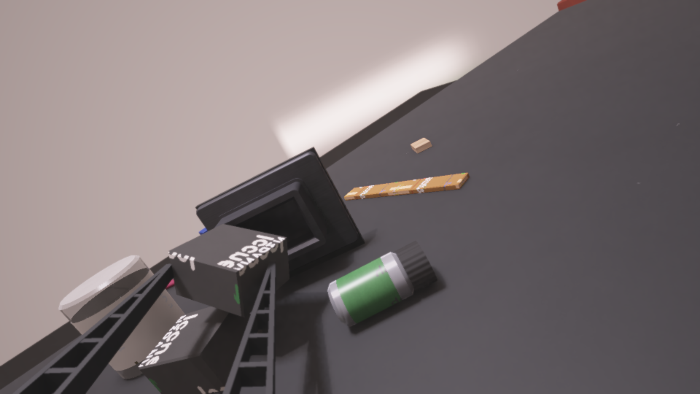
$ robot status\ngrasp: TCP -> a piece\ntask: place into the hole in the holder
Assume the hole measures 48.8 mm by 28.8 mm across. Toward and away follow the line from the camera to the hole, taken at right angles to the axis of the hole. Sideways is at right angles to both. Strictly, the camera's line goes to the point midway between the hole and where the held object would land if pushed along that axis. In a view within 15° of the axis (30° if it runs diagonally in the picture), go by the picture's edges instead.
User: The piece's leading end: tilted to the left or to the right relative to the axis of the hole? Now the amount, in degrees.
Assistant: right, 25°
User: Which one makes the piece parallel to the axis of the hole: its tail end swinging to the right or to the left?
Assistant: right
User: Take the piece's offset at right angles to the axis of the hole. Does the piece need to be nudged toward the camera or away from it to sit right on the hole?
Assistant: Toward it
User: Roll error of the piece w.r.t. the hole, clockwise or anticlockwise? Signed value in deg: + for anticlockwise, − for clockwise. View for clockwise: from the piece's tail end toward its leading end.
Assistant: -26
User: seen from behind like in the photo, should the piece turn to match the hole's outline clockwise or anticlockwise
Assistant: anticlockwise
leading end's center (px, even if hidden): (256, 250)
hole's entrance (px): (269, 236)
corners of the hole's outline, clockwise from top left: (223, 234), (292, 200), (315, 239), (248, 270)
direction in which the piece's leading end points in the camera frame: [0.43, -0.30, 0.86]
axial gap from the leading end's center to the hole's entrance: 11.9 mm
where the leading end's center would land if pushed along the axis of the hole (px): (260, 241)
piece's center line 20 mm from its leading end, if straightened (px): (249, 267)
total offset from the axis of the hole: 6.6 mm
